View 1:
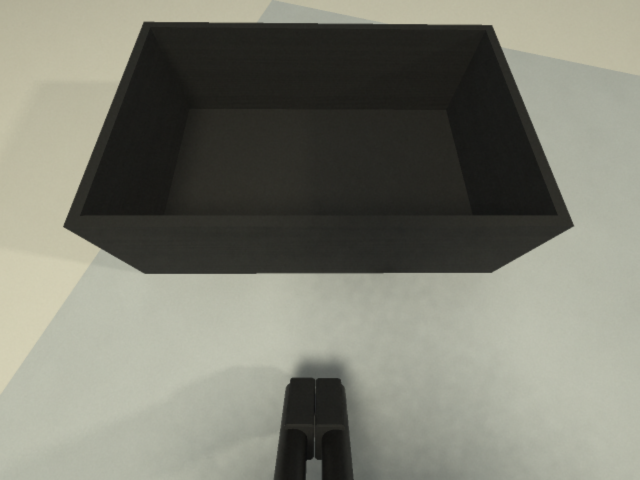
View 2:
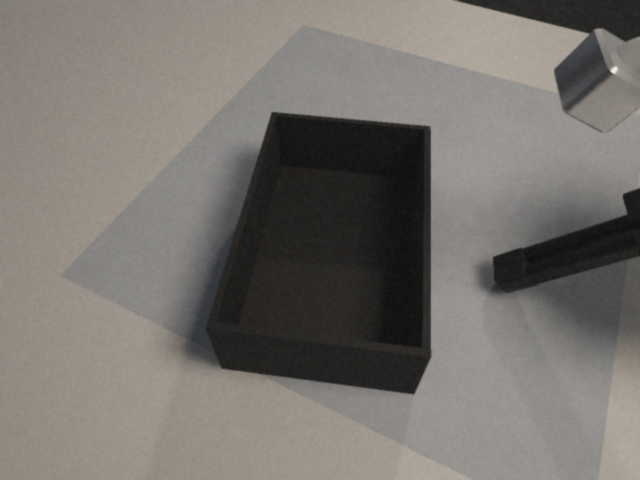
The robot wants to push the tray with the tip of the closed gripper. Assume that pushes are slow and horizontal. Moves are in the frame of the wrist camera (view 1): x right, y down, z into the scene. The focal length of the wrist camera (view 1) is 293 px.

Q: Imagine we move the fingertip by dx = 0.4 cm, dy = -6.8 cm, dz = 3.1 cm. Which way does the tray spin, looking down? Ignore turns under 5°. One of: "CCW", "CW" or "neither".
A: neither
